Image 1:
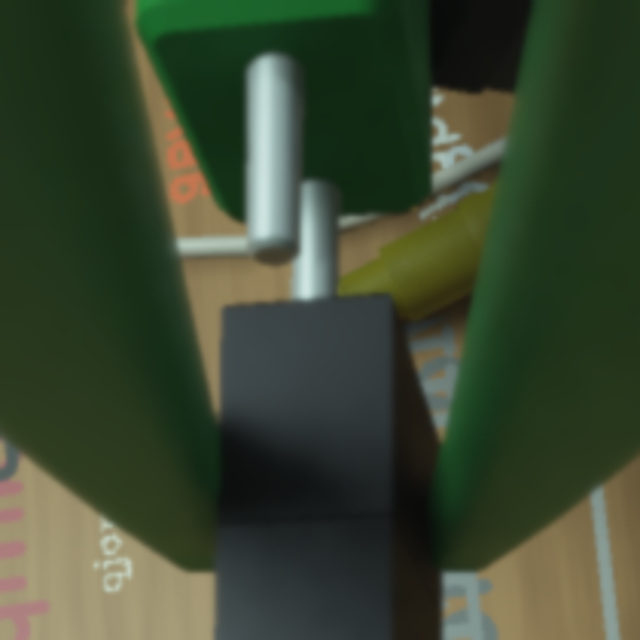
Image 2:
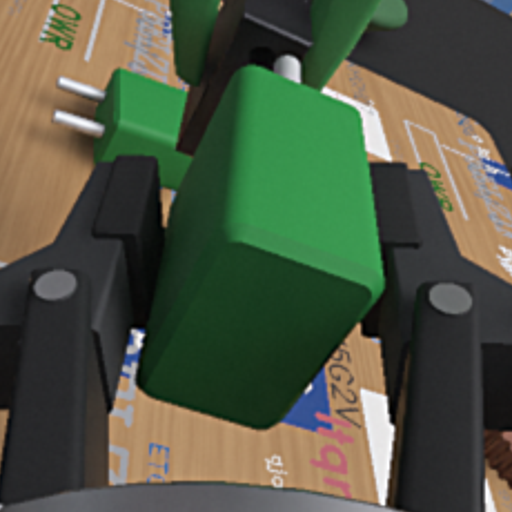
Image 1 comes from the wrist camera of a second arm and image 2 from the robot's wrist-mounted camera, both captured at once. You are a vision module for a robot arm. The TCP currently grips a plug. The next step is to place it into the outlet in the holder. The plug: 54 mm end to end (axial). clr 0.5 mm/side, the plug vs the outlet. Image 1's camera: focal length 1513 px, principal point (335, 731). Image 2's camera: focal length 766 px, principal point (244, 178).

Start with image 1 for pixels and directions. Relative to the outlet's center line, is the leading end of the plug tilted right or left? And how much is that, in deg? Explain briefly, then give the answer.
Leading end at (295, 309)
20 mm back along its center line: (297, 93)
If it were straight, that would be at (298, 93)
The difference has a component of 0.8 px left
At about 11.5 px/mm, that's 0.8 / 11.5 = 0.1 mm
Its back end leans asin(0.1 / 20) = 0° that way
So: 0°
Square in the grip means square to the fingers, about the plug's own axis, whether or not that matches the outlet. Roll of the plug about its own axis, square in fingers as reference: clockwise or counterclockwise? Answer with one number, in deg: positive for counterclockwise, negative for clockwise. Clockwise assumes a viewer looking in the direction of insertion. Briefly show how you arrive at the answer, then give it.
Across its leading end, its midline runs from (271, 310) to (320, 307)
Square in the fingers, that would run from (271, 306) to (319, 312)
So it's rolled about 24° clockwise
So: -24
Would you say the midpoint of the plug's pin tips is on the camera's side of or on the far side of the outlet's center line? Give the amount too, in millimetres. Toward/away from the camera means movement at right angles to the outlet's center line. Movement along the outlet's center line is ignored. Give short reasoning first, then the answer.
Image 1: leading end at (295, 309), outlet at (343, 379)
Image 2: leading end at (264, 109), outlet at (239, 101)
Let g be the gap along the axis, d the offset away from image 1's camera, and s the offset to the right in image 1
s ≈ -4.2 mm
In image 1 it looks 5.8 mm out along the axis: 0.92 g - 0.39 d - 0.01 s = 5.8
In image 2 it looks 0.9 mm out along the axis: 0.52 g + 0.85 d - 0.11 s = 0.9
Solving: g = 5.1 mm, d = -2.6 mm
So: camera's side, 2.6 mm
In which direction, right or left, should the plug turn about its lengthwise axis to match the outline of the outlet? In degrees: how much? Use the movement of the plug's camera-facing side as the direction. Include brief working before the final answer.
Across its leading end, its midline runs from (271, 310) to (320, 307)
Matched to the outlet, that would run from (271, 311) to (320, 307)
So it's rolled about 2° right
So: left, 2°
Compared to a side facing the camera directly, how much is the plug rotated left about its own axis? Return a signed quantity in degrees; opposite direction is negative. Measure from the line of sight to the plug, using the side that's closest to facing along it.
+11
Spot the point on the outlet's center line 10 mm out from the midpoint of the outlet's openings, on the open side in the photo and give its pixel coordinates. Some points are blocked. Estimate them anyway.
(344, 270)
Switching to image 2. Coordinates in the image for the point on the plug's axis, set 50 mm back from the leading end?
(251, 320)
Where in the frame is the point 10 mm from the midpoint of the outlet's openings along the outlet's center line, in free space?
(236, 131)
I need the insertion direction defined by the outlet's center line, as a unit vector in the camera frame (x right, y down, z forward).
[0.05, -0.60, 0.80]
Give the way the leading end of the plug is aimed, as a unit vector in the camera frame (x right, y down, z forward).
[0.05, -0.60, 0.80]
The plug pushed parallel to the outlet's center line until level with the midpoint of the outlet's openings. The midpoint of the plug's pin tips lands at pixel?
(265, 94)
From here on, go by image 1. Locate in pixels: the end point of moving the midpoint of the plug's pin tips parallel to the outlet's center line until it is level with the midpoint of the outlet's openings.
(295, 366)
